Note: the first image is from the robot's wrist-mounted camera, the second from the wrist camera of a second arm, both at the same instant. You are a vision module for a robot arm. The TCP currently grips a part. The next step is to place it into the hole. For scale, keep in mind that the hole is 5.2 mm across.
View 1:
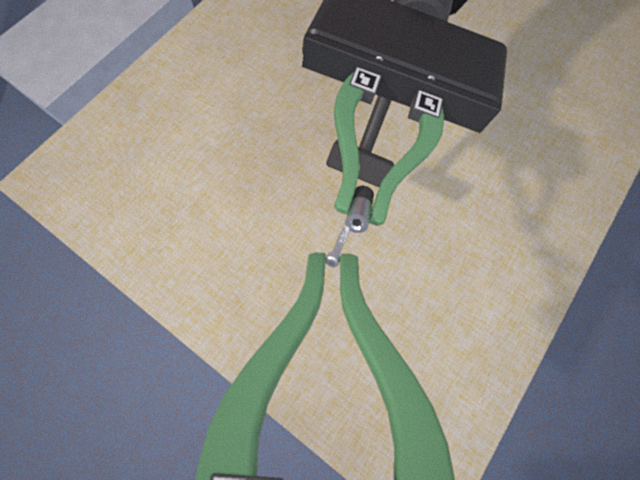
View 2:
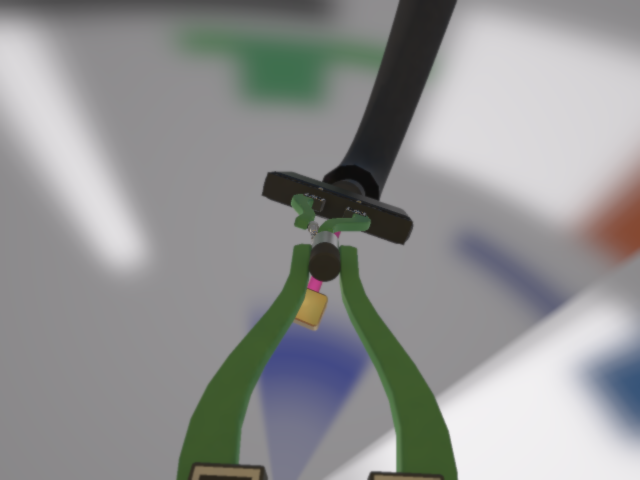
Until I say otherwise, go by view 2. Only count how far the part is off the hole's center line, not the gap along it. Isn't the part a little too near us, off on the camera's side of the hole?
No
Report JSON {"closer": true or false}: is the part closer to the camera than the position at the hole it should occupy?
{"closer": false}
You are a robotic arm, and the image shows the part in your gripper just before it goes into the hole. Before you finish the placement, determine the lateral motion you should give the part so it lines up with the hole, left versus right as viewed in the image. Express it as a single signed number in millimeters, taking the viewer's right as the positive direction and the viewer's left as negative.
+4.7 mm
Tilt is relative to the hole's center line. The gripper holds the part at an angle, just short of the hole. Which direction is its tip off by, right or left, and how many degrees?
Right, 6 degrees
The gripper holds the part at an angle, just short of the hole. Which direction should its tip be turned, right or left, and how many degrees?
Left, 6 degrees
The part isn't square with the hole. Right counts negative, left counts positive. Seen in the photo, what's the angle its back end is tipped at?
6°
